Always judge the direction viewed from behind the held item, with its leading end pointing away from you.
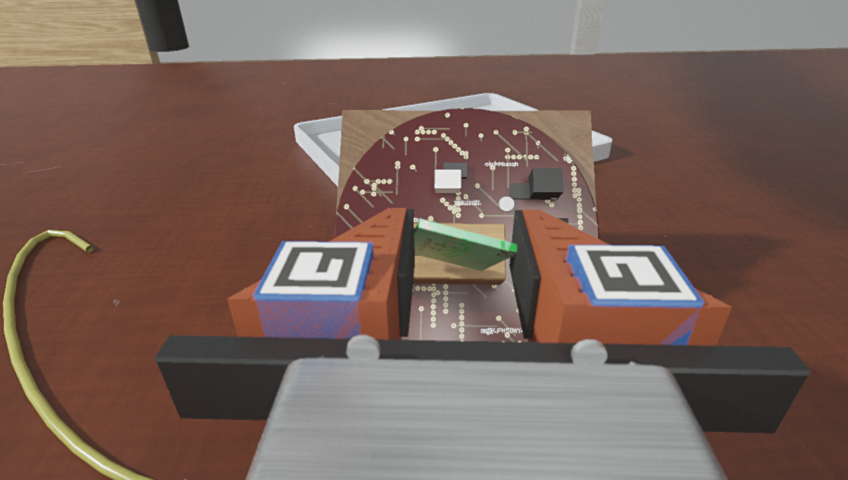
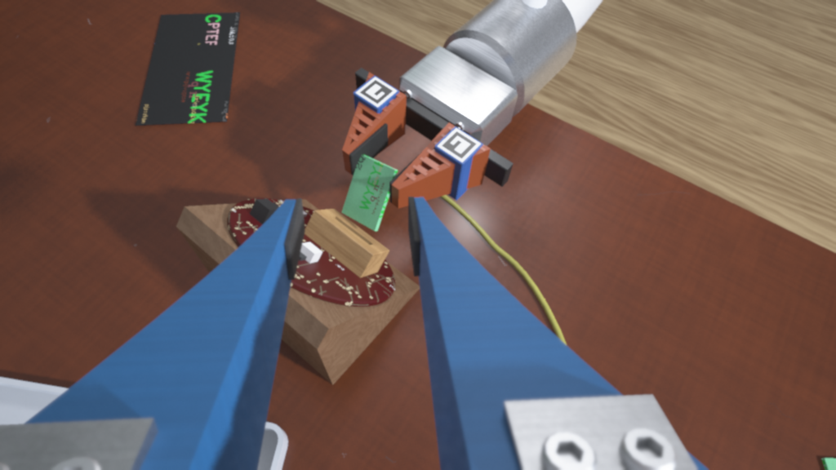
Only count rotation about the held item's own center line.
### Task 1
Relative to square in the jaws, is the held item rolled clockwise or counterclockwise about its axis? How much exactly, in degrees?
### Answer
Clockwise, 12°
